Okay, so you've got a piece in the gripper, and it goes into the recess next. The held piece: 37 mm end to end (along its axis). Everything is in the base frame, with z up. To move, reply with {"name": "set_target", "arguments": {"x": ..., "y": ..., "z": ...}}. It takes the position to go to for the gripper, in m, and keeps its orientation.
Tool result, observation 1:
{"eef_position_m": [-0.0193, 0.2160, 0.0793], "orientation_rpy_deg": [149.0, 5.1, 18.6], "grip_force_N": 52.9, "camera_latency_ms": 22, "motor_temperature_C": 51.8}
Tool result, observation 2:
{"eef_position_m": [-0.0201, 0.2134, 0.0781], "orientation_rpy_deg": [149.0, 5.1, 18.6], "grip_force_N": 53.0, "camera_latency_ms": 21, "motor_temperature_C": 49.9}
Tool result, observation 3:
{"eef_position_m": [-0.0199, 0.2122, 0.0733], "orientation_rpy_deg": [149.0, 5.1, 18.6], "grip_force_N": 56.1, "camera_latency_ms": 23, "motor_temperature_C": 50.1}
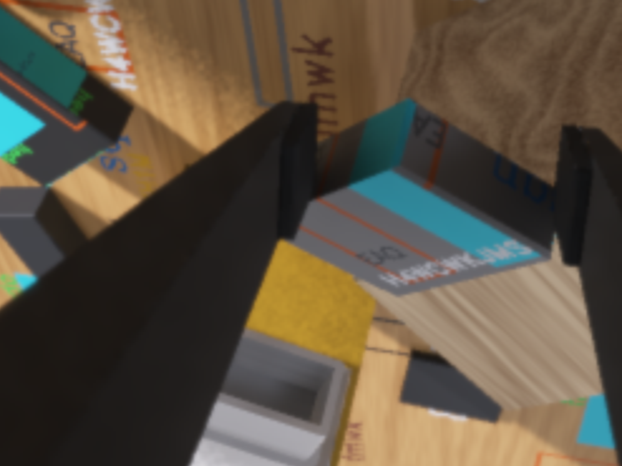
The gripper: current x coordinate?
-0.0199 m
